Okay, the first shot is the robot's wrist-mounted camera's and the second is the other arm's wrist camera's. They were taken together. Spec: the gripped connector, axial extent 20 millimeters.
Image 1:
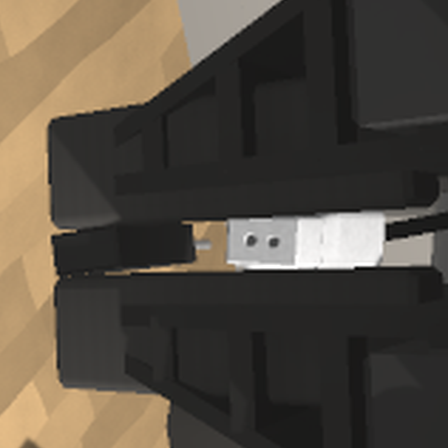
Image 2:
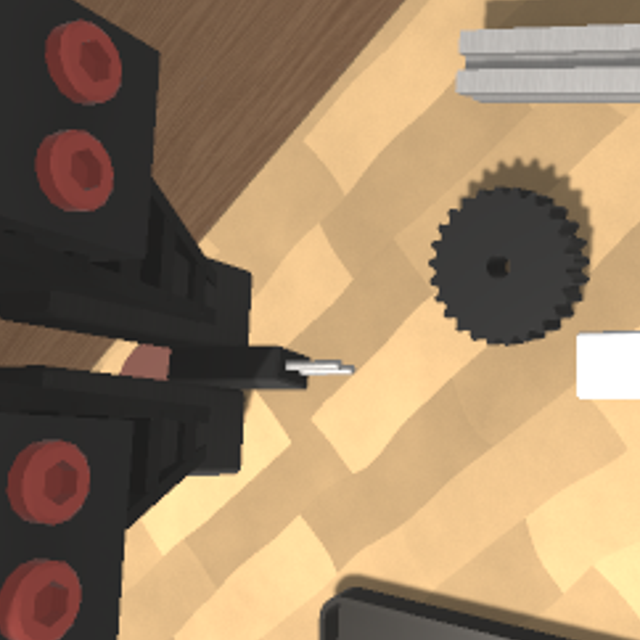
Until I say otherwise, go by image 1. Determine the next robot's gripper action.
Roll the gripped connector 11° clockwise, as seen from its back end. Move the gripped connector 2.9 mm away from the camera. Then push it straight in.

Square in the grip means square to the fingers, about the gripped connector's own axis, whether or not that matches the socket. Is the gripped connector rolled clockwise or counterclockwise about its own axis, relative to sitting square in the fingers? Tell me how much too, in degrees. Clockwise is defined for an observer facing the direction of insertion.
counterclockwise, 5°
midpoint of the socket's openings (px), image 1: (261, 240)
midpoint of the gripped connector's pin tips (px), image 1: (194, 246)
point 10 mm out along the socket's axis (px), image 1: (225, 242)
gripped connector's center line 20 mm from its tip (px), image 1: (85, 250)
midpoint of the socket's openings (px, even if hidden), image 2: (587, 365)
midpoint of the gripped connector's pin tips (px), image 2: (346, 367)
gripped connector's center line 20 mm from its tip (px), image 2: (188, 368)
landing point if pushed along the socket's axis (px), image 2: (579, 365)
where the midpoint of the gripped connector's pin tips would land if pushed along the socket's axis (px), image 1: (287, 242)
